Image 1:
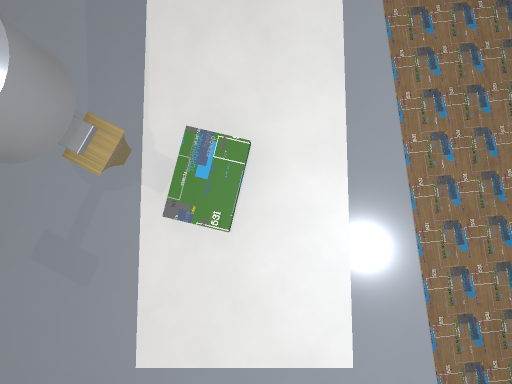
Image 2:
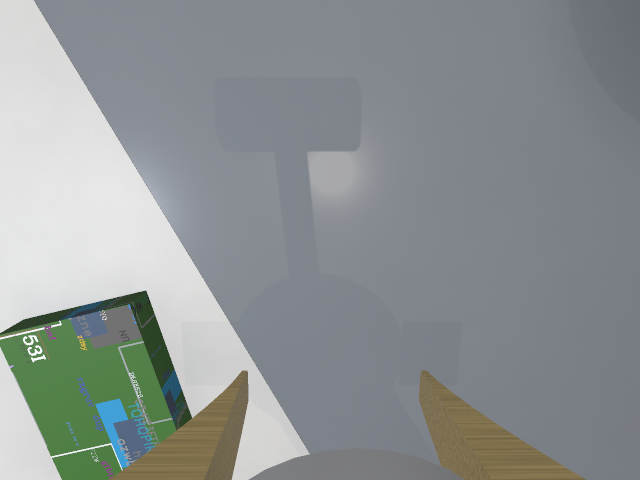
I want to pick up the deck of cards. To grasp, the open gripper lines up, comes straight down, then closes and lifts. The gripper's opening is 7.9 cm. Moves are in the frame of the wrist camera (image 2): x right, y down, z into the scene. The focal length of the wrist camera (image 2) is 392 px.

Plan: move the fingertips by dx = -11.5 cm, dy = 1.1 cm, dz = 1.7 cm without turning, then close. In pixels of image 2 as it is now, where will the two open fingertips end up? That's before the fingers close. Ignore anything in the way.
(24, 394) and (182, 394)

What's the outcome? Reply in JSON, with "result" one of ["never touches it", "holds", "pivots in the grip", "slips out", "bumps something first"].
{"result": "holds"}

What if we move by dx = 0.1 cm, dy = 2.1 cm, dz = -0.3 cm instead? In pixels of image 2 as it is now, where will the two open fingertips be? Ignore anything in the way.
(249, 433) and (423, 432)

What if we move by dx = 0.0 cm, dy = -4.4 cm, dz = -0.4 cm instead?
(246, 290) and (422, 290)

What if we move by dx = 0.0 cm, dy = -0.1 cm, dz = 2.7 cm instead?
(257, 363) and (406, 363)

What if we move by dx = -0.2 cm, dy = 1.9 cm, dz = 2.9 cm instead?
(253, 399) and (401, 399)

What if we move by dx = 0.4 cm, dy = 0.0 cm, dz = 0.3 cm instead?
(257, 381) and (425, 381)

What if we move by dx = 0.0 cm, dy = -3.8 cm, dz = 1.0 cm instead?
(252, 299) and (414, 299)

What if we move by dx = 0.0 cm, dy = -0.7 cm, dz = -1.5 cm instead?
(241, 380) and (428, 380)
